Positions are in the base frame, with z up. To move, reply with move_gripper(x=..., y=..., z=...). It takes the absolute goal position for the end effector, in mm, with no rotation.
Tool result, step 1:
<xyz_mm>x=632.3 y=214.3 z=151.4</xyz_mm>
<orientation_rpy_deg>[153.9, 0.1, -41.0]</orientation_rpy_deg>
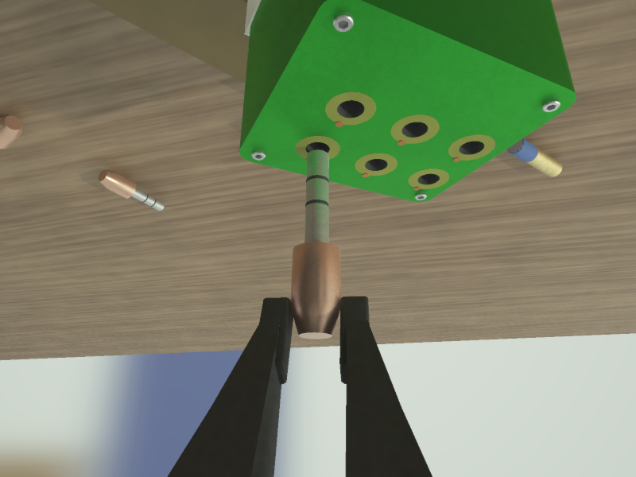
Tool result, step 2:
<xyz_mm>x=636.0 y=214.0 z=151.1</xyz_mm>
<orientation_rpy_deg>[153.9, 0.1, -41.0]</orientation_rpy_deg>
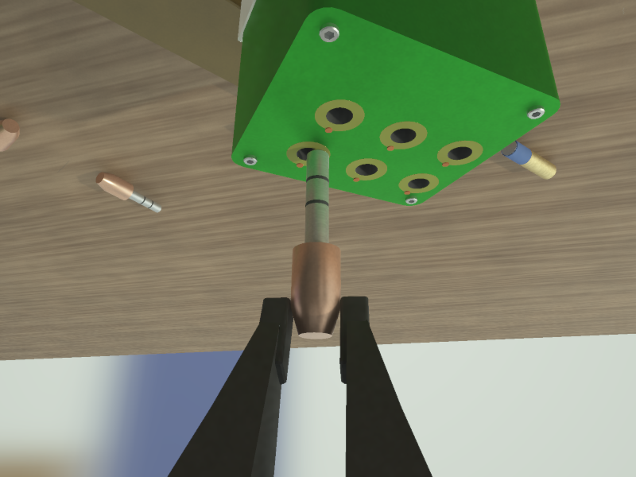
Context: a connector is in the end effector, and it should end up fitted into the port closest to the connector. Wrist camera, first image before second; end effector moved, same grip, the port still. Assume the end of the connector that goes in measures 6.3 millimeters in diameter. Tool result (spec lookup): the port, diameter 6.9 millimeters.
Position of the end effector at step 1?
x=632.3 y=214.3 z=151.4
